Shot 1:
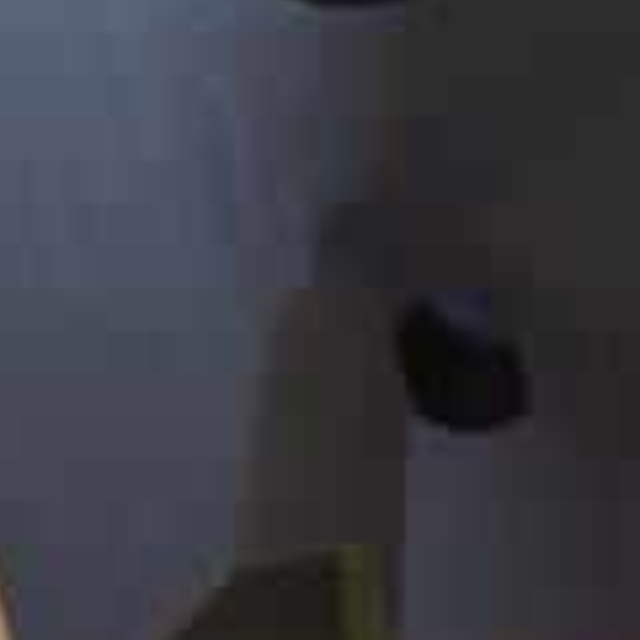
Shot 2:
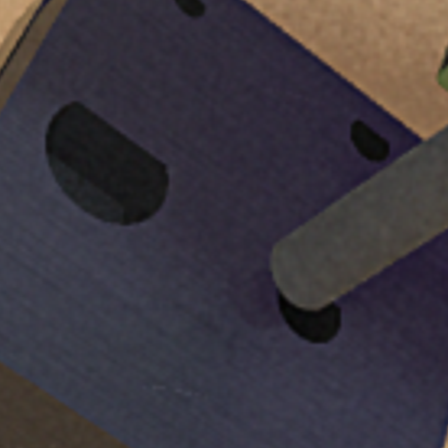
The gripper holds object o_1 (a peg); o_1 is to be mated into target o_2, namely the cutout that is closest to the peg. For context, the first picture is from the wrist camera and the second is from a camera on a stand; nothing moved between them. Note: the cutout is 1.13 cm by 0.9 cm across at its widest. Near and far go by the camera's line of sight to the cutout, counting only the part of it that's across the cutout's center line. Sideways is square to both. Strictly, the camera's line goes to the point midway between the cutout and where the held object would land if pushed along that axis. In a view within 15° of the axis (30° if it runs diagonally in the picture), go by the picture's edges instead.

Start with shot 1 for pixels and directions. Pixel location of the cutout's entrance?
[469, 358]
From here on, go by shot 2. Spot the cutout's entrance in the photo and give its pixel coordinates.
[309, 307]
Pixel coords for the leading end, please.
[302, 273]
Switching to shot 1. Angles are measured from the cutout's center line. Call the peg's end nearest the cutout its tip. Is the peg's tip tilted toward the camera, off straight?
Yes.
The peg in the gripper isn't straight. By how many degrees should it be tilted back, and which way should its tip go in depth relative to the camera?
2°, tip away from the camera
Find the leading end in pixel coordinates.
[347, 351]
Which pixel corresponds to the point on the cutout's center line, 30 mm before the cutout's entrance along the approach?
[466, 604]
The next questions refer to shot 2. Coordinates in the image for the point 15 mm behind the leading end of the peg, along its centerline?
[373, 226]
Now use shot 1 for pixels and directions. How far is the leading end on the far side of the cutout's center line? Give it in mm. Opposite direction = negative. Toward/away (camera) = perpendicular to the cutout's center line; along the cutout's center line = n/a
-5.7
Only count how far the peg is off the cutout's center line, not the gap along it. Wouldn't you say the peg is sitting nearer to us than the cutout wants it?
Yes
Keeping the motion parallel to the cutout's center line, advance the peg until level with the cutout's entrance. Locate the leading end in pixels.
[356, 274]
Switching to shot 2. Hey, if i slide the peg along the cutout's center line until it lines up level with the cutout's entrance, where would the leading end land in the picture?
[254, 307]
